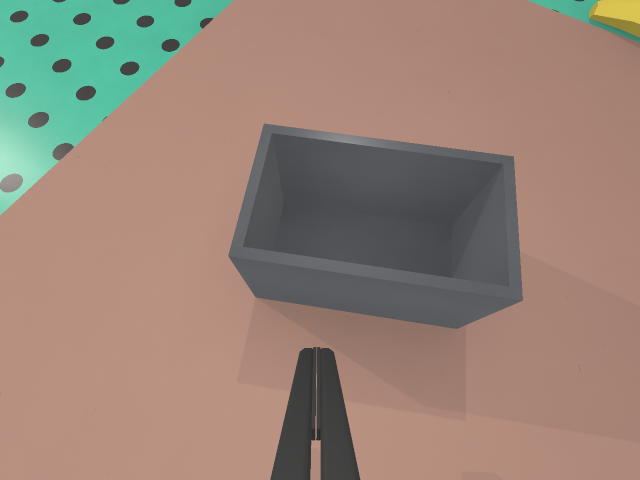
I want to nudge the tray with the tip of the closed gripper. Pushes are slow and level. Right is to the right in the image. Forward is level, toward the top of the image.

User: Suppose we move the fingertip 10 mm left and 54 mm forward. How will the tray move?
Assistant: It slides, and turns clockwise by about 25° (seen from above).

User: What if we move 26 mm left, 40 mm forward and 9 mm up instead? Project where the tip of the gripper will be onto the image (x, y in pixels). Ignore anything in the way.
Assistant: [241, 227]

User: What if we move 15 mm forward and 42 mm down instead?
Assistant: [316, 326]

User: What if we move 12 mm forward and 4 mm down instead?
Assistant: [316, 316]

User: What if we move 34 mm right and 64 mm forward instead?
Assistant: [404, 180]

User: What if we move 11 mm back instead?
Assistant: [316, 390]

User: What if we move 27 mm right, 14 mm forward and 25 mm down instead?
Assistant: [385, 322]
